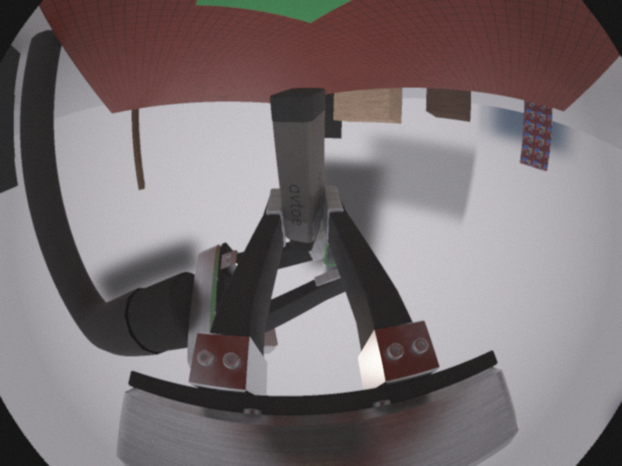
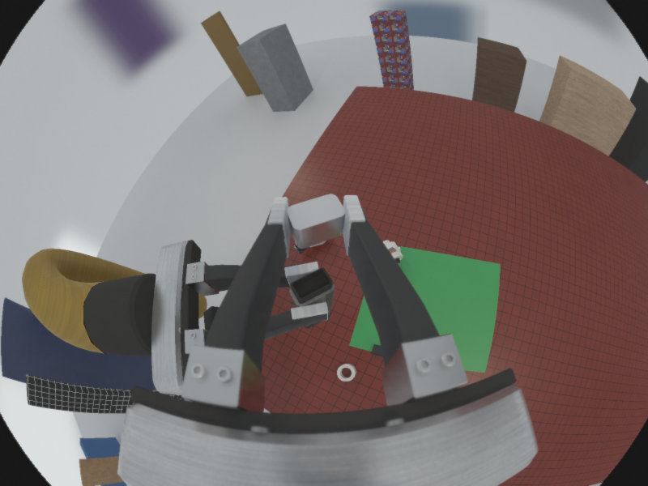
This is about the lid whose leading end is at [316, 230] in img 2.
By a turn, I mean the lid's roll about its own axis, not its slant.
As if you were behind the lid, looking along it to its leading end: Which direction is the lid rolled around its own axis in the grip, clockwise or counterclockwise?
counterclockwise
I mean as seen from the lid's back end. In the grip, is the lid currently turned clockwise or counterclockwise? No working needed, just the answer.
counterclockwise
